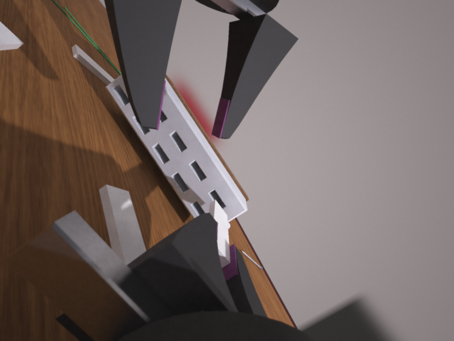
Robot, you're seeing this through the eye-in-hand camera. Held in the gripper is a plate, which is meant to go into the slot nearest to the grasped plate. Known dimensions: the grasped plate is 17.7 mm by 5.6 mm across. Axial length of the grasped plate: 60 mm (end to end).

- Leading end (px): [218, 209]
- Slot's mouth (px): [217, 199]
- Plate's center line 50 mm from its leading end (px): [217, 243]
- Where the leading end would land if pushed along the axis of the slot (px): [219, 206]

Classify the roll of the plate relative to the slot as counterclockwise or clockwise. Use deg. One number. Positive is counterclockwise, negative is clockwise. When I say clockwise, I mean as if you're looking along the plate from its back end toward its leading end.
1

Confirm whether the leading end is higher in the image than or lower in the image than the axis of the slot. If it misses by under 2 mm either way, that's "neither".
Lower

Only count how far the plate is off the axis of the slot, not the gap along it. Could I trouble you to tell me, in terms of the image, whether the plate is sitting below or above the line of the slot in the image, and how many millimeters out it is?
Below, 6 mm

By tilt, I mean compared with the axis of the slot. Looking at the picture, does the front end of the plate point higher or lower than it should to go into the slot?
higher

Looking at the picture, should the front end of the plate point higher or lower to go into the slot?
lower

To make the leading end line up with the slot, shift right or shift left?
Left

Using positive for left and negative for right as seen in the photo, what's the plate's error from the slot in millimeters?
-2 mm
